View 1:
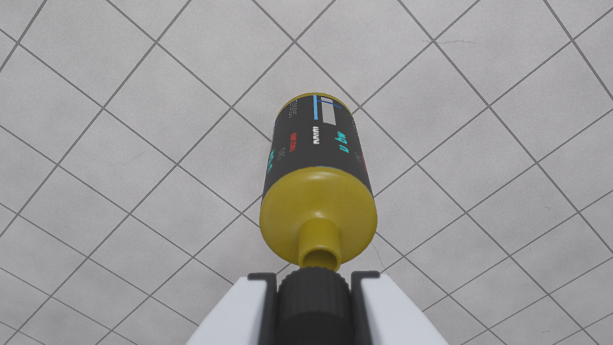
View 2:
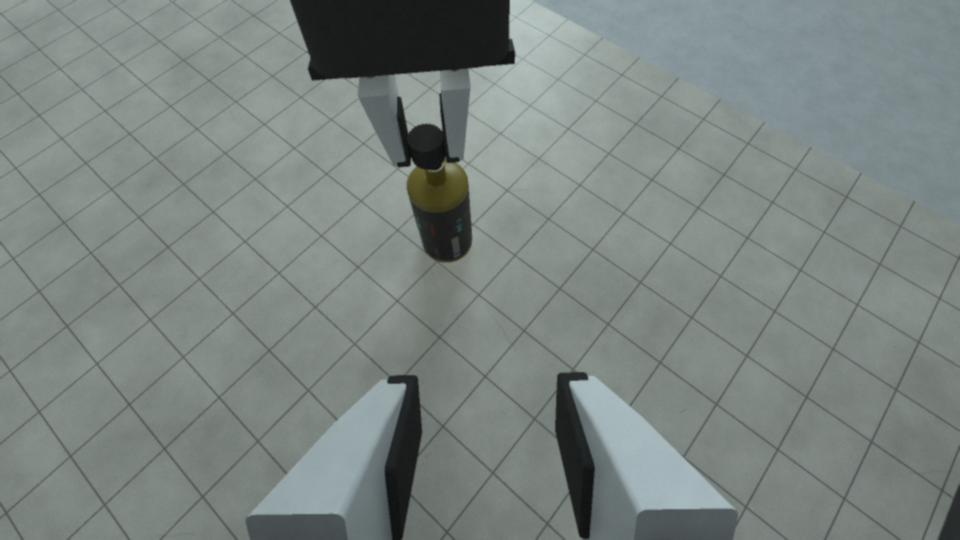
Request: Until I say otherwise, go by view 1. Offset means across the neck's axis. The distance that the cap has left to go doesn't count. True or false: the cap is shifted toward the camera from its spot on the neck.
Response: False
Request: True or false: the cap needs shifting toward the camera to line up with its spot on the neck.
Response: True
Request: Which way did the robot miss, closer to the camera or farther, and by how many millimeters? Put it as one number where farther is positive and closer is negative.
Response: +2.0 mm
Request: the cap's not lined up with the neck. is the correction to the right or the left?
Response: to the right
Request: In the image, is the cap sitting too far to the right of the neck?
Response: No
